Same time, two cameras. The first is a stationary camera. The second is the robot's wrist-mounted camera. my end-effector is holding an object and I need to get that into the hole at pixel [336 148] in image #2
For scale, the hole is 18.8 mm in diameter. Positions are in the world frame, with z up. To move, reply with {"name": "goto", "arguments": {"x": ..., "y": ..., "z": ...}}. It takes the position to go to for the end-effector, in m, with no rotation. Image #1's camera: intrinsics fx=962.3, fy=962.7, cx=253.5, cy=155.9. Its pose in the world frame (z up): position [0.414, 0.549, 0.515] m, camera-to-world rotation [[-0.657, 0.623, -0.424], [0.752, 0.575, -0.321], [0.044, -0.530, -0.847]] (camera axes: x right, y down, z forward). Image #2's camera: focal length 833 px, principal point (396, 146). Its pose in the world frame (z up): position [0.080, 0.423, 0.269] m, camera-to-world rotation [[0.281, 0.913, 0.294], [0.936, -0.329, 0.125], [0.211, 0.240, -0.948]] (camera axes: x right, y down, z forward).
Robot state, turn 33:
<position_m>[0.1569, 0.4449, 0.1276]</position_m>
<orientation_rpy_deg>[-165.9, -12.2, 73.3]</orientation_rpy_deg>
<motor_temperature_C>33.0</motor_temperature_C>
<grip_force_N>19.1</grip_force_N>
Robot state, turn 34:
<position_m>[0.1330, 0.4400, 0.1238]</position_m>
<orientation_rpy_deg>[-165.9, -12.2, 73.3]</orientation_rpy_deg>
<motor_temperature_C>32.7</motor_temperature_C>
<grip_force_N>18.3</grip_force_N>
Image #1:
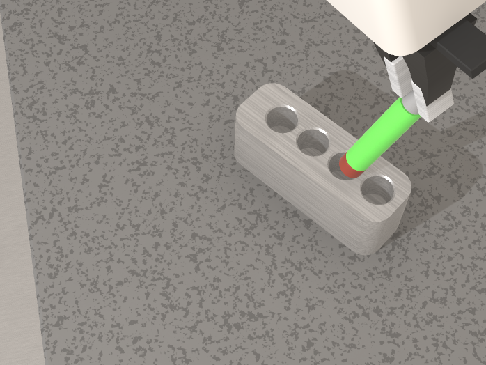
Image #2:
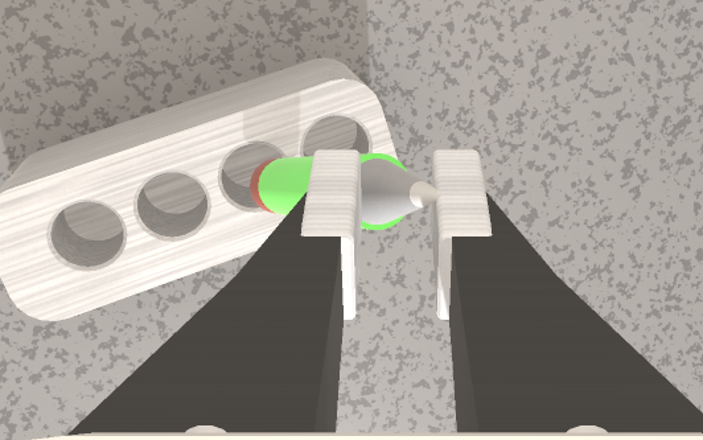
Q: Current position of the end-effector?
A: [0.1330, 0.4400, 0.1238]
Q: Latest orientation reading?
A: [-165.9, -12.2, 73.3]
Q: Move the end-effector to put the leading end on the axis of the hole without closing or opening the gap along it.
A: {"name": "goto", "arguments": {"x": 0.1305, "y": 0.4593, "z": 0.1238}}
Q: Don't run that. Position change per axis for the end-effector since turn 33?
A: [-0.0239, -0.0049, -0.0038]
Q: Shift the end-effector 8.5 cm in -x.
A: {"name": "goto", "arguments": {"x": 0.0480, "y": 0.4400, "z": 0.1238}}
